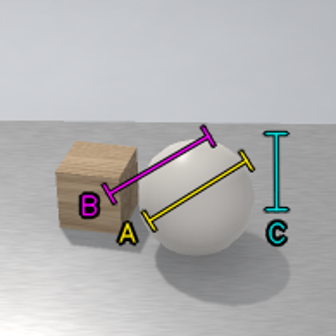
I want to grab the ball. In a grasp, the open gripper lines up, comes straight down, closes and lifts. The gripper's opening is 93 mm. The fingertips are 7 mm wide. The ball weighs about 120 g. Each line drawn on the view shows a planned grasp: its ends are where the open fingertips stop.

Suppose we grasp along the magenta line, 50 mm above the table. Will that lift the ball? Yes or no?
No
